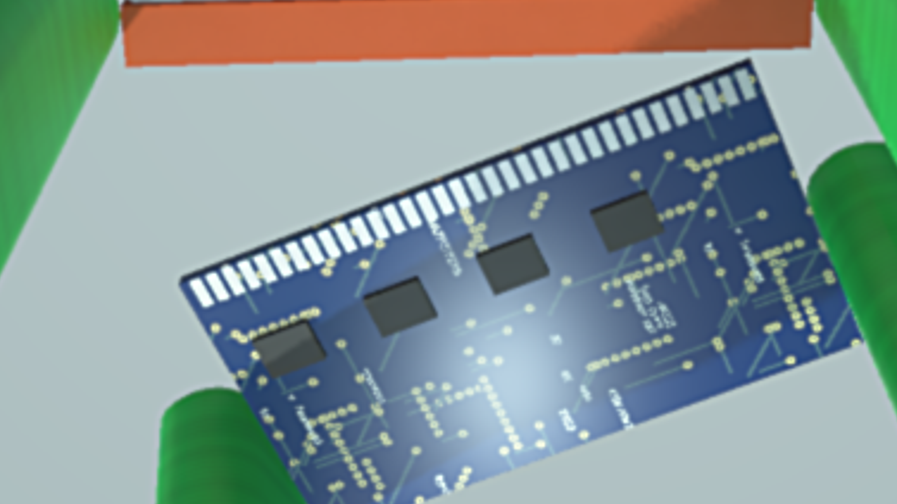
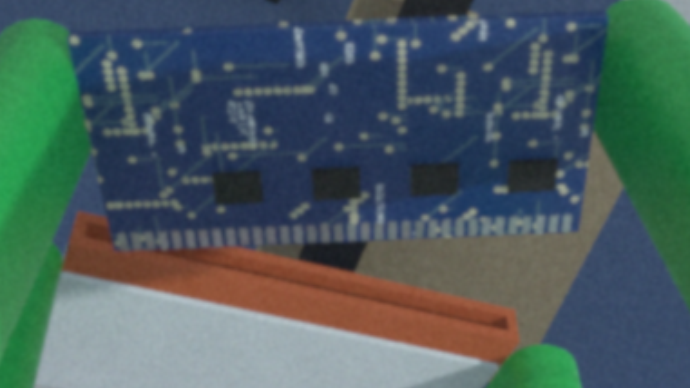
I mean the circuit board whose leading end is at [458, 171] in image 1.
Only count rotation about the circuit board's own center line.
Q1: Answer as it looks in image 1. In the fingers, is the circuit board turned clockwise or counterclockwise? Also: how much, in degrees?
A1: 0 degrees

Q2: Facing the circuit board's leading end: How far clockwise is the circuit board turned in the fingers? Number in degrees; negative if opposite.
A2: 0

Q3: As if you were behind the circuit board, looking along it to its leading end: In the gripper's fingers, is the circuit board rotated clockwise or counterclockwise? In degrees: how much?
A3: 0 degrees
